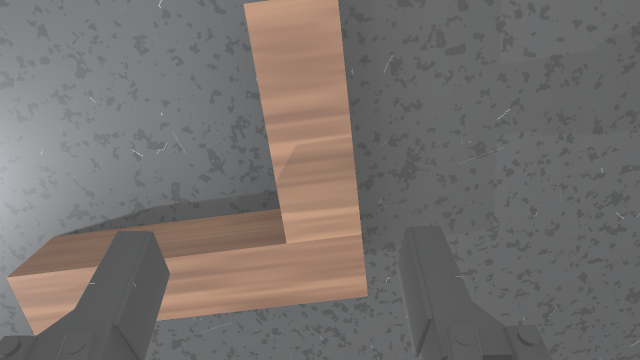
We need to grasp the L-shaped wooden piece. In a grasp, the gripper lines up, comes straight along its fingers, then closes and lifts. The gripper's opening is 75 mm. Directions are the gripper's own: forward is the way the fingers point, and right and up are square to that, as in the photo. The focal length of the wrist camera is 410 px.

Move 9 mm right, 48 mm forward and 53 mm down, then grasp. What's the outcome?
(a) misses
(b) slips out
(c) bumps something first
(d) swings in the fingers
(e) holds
c

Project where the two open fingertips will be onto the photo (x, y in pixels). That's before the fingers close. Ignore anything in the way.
(234, 242) and (388, 239)

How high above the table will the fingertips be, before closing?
-7 mm

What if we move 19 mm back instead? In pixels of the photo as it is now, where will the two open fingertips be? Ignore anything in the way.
(144, 308) and (412, 302)

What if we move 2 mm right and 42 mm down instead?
(196, 321) and (392, 317)
